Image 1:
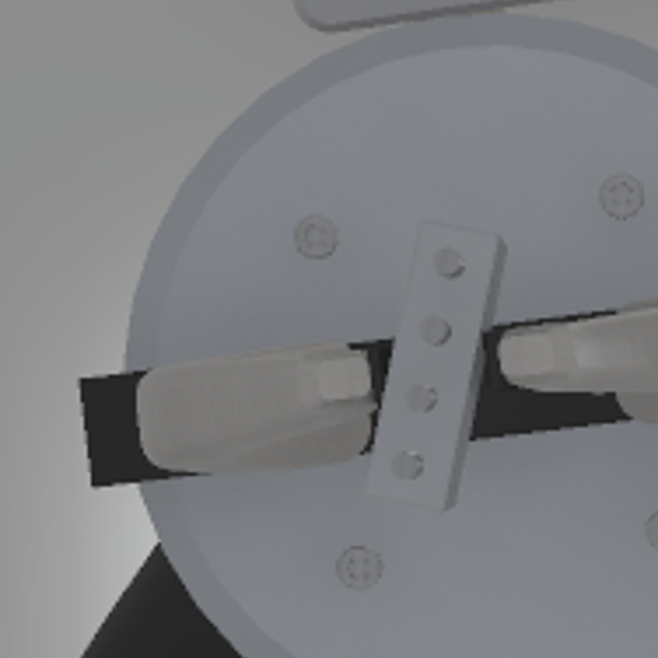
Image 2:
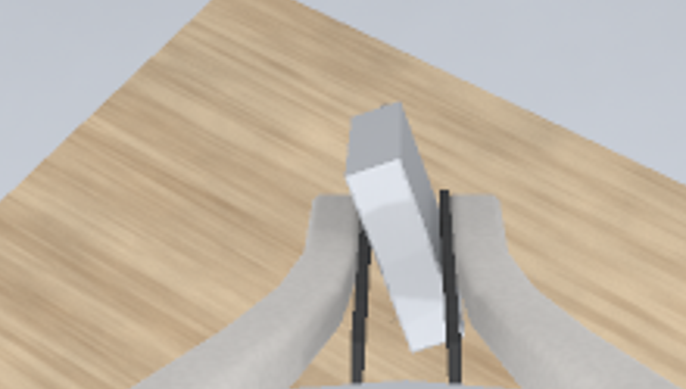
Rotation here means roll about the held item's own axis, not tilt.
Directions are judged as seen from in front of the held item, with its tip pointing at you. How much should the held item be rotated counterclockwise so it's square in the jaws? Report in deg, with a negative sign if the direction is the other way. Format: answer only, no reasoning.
+19
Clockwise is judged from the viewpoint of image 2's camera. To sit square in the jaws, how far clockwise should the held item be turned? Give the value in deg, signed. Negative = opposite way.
+19
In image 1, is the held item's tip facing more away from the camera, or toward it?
Toward
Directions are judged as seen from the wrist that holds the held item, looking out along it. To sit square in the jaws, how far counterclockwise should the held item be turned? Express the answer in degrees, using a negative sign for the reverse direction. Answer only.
-19
